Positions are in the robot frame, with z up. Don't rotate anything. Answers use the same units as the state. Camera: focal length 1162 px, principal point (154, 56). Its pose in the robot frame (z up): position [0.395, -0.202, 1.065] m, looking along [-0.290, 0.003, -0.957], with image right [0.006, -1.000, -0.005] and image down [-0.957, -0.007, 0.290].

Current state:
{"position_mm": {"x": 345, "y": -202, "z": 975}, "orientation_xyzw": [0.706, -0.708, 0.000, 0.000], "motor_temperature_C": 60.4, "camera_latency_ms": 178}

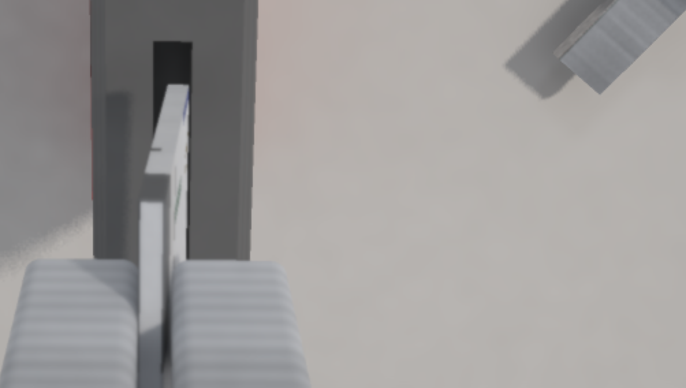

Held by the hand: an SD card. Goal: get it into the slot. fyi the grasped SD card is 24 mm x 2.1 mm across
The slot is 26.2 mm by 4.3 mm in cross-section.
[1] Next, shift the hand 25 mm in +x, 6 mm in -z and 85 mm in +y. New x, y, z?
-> {"x": 370, "y": -117, "z": 969}
